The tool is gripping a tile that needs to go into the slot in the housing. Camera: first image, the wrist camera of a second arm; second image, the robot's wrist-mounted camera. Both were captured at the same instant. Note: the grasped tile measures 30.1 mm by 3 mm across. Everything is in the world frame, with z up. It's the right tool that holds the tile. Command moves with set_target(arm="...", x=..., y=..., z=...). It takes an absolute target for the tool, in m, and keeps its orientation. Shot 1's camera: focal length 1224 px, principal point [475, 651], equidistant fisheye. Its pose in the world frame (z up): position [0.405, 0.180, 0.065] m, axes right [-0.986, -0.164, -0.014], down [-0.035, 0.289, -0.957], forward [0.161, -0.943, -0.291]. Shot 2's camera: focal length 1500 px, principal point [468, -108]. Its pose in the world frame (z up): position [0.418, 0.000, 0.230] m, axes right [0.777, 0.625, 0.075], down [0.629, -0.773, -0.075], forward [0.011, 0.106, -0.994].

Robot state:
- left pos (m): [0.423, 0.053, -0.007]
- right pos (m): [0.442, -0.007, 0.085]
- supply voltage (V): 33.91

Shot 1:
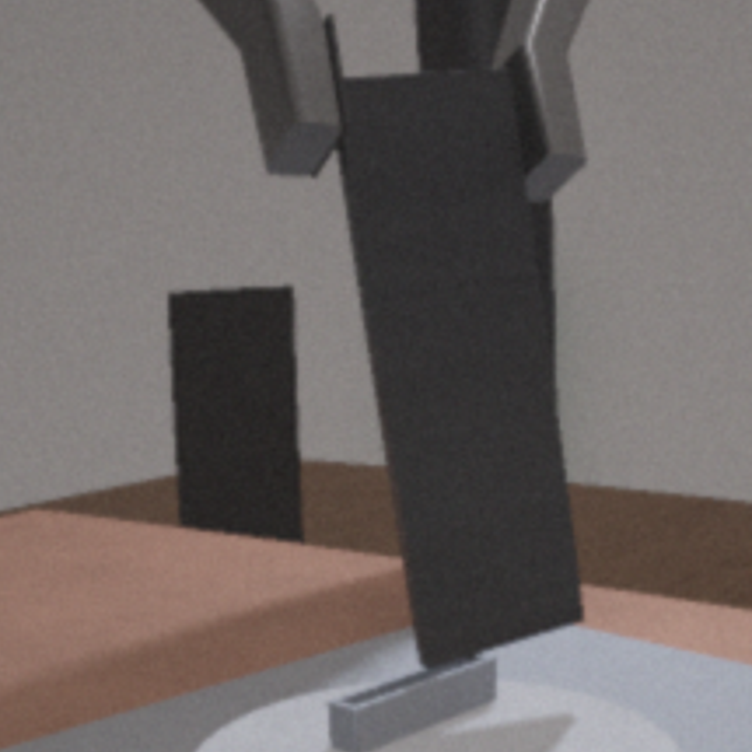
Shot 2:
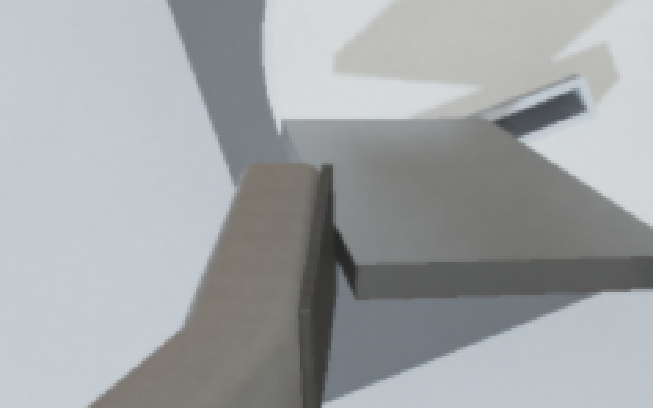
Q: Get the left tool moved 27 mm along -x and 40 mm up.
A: set_target(arm="left", x=0.396, y=0.053, z=0.033)

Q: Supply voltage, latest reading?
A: 33.91 V
